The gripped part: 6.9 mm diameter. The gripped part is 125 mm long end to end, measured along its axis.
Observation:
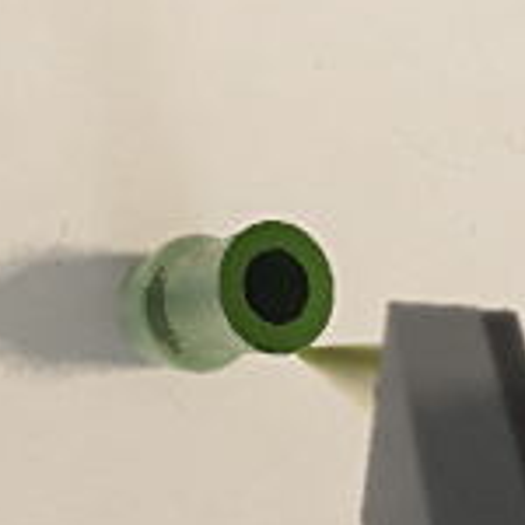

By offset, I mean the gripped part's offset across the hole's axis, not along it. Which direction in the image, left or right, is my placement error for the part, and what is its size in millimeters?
Right, 1 mm

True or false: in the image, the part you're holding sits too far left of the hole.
False

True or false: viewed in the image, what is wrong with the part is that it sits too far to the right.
True

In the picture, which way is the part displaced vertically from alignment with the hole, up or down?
Down

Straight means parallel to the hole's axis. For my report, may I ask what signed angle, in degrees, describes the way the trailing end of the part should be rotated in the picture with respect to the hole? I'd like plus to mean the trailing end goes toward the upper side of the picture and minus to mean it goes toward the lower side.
+2°
